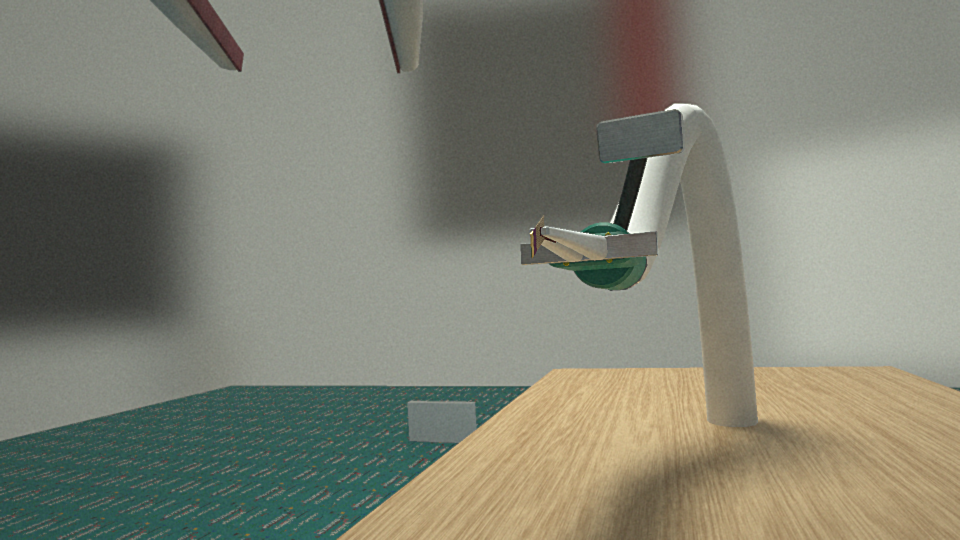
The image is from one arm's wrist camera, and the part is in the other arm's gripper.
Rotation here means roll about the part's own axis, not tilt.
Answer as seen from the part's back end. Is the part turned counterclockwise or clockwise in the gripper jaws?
counterclockwise

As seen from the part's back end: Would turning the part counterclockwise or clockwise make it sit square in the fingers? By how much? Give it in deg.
10 deg clockwise

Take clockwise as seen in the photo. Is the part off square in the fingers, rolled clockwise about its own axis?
yes

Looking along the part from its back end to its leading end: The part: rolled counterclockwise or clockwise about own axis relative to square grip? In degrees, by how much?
10 deg counterclockwise
